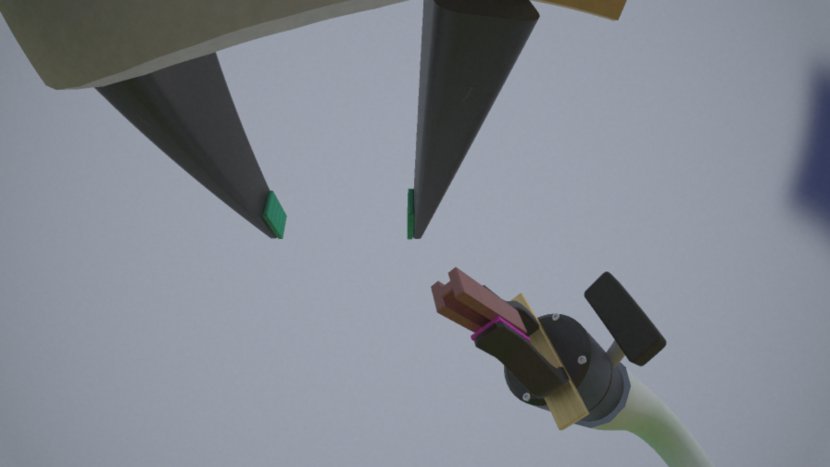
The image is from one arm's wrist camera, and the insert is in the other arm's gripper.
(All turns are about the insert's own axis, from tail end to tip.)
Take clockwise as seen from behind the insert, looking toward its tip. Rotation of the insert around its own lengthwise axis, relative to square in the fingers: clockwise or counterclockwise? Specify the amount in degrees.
Counterclockwise, 3 degrees
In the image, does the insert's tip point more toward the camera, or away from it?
Toward
